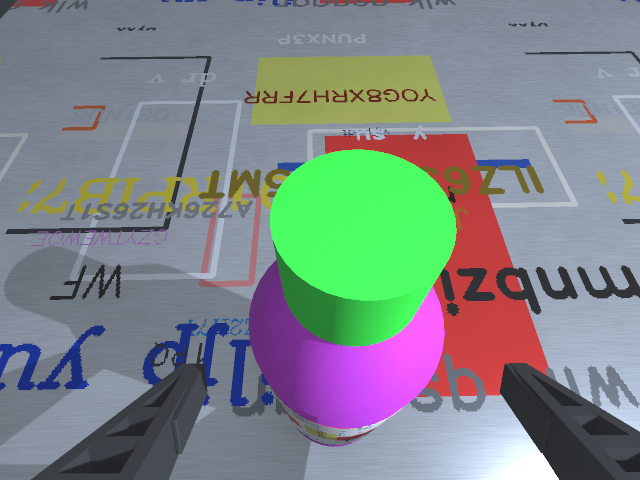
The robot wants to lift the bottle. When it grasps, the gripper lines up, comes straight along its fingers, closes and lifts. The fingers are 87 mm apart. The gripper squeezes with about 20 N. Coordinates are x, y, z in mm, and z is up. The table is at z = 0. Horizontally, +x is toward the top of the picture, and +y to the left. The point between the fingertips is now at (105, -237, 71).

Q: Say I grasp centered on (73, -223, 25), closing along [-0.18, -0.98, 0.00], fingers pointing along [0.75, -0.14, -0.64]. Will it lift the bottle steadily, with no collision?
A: No.
